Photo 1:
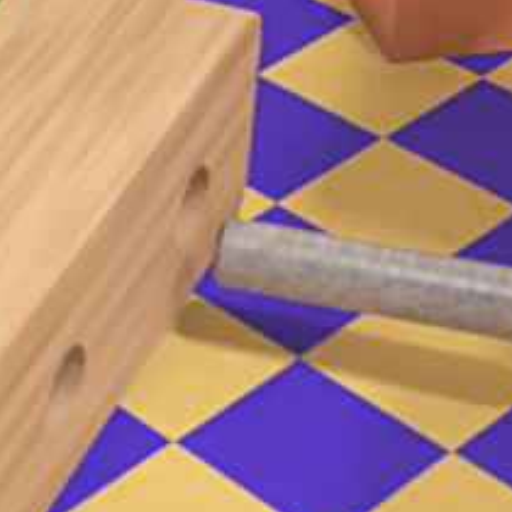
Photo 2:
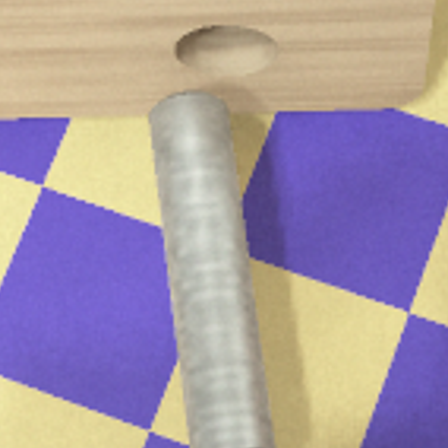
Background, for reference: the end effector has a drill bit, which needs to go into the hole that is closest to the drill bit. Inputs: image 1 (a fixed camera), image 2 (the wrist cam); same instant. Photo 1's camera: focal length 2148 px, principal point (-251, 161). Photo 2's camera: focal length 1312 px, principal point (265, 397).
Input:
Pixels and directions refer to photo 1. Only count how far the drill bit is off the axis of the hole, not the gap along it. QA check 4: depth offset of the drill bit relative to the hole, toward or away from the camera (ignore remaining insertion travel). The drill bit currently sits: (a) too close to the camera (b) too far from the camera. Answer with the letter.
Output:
a
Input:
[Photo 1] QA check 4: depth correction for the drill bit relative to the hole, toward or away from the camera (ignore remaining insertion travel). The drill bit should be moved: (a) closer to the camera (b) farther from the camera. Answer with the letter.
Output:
b
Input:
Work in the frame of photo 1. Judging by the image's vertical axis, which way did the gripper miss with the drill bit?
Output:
Down
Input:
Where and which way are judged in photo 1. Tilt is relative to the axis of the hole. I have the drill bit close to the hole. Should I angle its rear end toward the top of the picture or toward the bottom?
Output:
Bottom
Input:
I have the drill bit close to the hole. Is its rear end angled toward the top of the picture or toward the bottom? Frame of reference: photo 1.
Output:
Top
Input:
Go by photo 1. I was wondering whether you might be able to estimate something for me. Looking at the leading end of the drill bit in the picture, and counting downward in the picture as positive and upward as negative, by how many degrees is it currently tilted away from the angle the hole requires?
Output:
+6°
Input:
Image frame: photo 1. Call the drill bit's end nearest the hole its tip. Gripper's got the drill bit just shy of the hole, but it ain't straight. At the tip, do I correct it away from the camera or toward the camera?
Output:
Away
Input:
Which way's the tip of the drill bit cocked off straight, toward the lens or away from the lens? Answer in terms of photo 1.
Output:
Toward
